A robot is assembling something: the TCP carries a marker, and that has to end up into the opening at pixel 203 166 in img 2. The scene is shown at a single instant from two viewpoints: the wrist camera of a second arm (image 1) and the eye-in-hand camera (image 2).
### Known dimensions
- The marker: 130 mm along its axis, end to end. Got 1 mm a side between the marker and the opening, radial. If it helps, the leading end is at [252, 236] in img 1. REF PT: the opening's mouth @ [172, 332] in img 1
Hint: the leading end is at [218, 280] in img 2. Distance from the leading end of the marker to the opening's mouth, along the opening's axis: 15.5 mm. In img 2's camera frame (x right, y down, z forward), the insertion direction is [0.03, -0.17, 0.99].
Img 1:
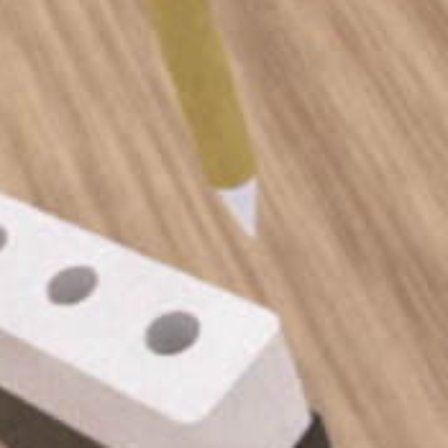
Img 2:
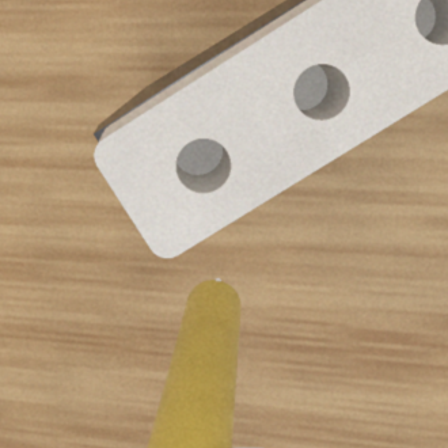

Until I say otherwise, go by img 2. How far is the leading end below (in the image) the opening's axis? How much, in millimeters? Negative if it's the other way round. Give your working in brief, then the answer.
Leading end at [218, 280], opening at [203, 166]
Gap along the axis ≈ 15.5 mm
Pushed straight in, it lands at [214, 265]
Its miss has a component of 99.8 px toward the bottom of the picture
Scale that way ≈ 3.98 px/mm
Offset = 99.8 / 3.98 = 25.1 mm
=> +25.1
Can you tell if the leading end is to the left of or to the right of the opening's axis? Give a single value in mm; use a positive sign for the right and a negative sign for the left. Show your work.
Leading end at [218, 280], opening at [203, 166]
Gap along the axis ≈ 15.5 mm
Pushed straight in, it lands at [214, 265]
Its miss has a component of 12.2 px to the right
Scale that way ≈ 4.05 px/mm
Offset = 12.2 / 4.05 = 3.0 mm
=> +3.0
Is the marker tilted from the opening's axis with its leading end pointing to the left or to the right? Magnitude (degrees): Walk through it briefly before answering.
Leading end at [218, 280]
50 mm back along its center line: [207, 344]
If it were straight, that would be at [234, 345]
The difference has a component of 27.0 px to the left
At about 5.37 px/mm, that's 27.0 / 5.37 = 5.0 mm
Its rear end leans asin(5.0 / 50) = 6° that way, so its leading end points to the right
=> Right, 6 degrees
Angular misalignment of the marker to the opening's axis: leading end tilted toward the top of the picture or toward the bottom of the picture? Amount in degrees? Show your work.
Leading end at [218, 280]
50 mm back along its center line: [207, 344]
If it were straight, that would be at [234, 345]
The difference has a component of 0.5 px toward the top of the picture
At about 5.16 px/mm, that's 0.5 / 5.16 = 0.1 mm
Its rear end leans asin(0.1 / 50) = 0° that way
=> 0 degrees
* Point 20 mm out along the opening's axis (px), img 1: [147, 275]
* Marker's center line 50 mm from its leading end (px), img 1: [201, 76]
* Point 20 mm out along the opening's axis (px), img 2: [207, 177]
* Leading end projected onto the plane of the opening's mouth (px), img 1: [267, 281]
